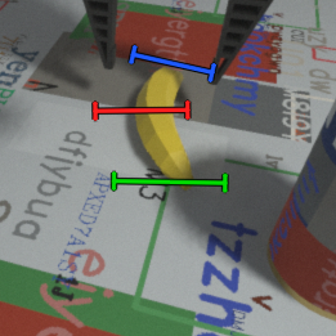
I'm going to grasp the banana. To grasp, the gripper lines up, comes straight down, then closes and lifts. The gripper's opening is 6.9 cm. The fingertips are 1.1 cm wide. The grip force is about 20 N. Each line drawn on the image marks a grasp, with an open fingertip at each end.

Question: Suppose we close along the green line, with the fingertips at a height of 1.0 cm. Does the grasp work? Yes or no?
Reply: No
